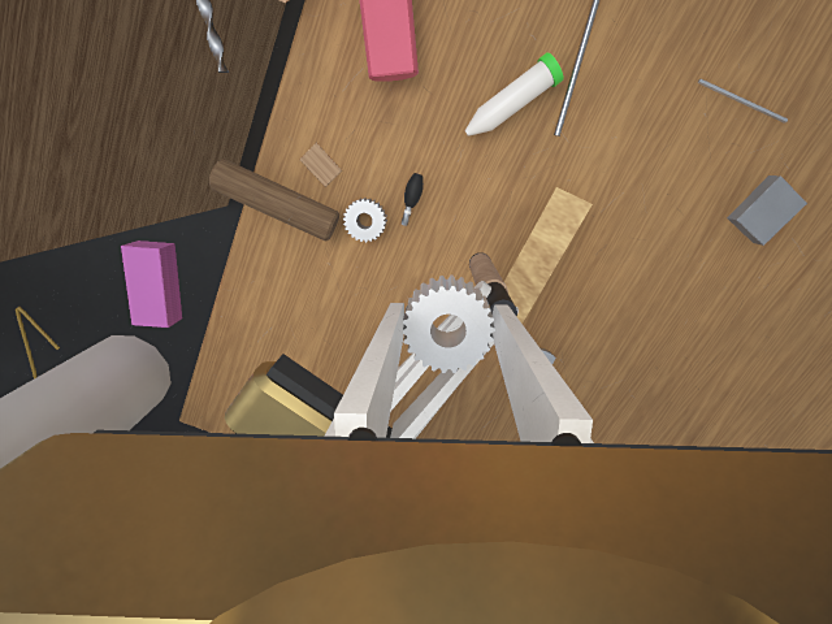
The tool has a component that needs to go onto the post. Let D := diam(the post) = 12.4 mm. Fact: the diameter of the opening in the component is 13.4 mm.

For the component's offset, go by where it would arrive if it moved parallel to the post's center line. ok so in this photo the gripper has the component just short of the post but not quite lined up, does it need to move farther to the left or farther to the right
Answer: farther to the right
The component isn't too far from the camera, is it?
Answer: No, it isn't.
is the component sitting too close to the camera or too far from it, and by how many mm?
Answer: too close to the camera, 9.2 mm
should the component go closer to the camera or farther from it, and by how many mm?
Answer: farther from the camera, 9.2 mm
